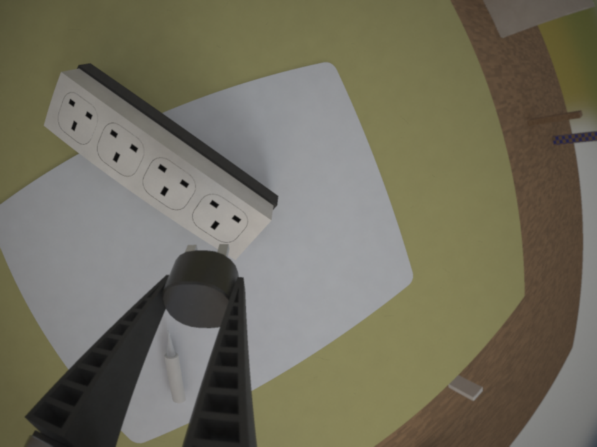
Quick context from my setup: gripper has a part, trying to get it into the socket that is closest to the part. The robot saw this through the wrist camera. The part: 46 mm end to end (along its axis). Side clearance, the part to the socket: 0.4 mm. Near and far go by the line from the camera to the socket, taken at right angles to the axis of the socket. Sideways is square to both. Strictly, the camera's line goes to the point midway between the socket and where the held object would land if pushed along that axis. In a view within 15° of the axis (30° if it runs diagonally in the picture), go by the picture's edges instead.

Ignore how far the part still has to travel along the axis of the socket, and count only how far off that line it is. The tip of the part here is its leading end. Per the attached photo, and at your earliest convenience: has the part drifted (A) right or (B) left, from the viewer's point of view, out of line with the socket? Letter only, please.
A
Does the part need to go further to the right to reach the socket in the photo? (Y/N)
N
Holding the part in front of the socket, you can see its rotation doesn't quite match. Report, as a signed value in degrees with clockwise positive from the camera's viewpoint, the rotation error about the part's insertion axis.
-40 degrees
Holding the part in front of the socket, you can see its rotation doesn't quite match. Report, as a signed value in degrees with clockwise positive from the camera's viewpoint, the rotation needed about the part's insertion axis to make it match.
+40 degrees
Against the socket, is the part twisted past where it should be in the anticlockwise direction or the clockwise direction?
anticlockwise
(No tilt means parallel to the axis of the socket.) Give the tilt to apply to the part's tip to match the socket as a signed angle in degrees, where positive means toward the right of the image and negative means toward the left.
+3°
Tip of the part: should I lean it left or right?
Right.
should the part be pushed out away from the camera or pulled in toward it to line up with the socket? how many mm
pushed out away from the camera, 3.0 mm
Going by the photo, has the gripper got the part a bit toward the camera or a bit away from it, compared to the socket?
A bit toward the camera, 3.0 mm.
